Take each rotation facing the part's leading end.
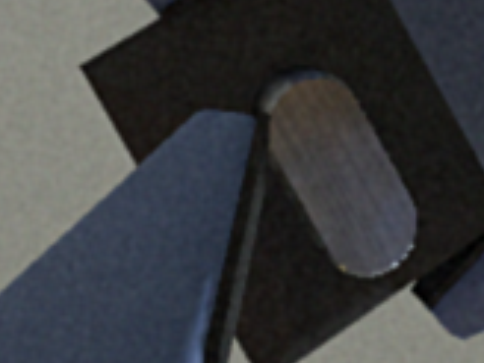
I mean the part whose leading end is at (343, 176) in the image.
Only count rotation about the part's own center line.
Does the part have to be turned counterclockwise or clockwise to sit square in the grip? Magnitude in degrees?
12° counterclockwise
